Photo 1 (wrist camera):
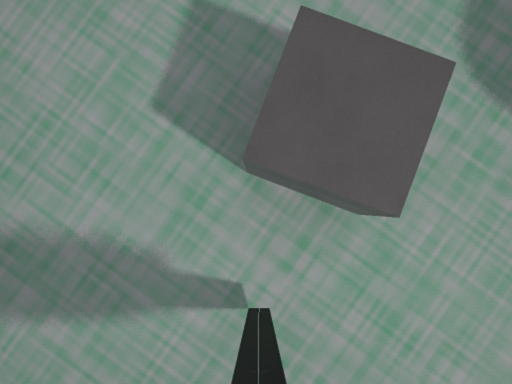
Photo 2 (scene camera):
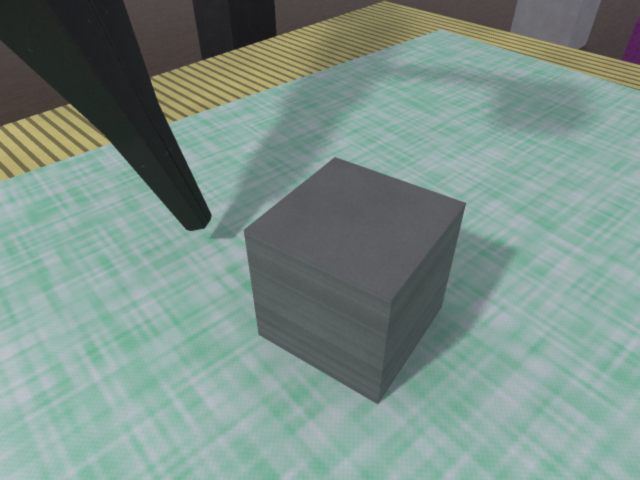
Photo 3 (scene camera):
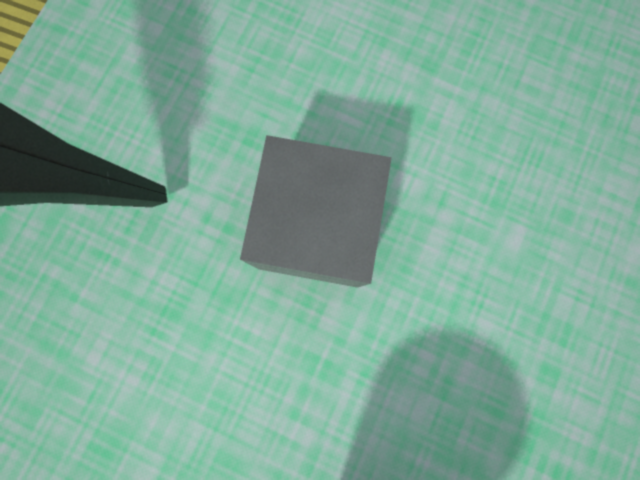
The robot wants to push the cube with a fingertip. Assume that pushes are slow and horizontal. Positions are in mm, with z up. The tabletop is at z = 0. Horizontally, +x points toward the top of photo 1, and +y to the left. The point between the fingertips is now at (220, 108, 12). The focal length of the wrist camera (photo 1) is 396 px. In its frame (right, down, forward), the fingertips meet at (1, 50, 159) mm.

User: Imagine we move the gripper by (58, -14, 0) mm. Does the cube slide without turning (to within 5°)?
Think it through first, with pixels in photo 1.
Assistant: The push goes from (258, 316) to (294, 171).
In photo 1, it goes mostly up.
The center of mass is at (333, 127). Projected to the push's height, it's at (327, 133).
The push's line passes left of the center of mass.
Pushing up, left of the center of mass, turns it clockwise.
Answer: No.
